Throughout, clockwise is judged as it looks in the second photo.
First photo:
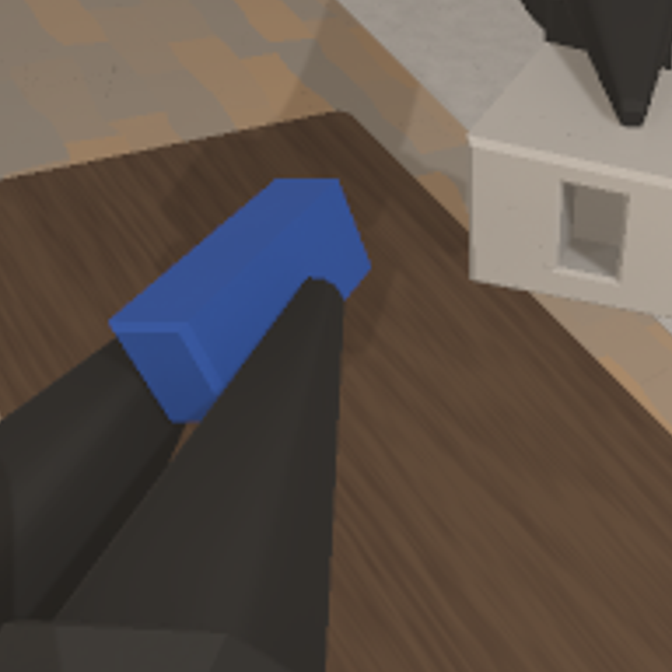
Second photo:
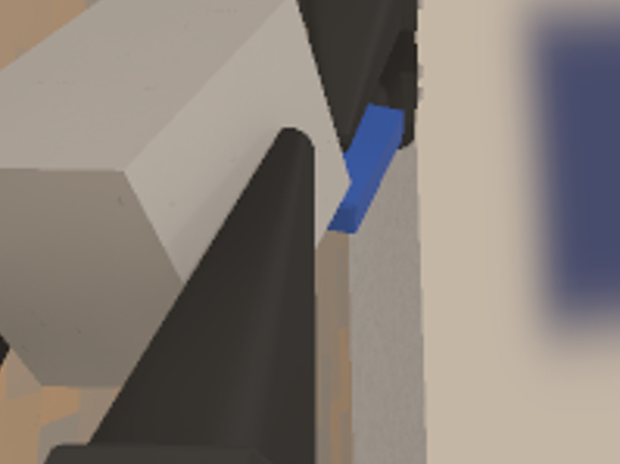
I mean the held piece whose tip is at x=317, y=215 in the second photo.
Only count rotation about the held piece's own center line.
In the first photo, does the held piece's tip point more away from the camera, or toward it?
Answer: away
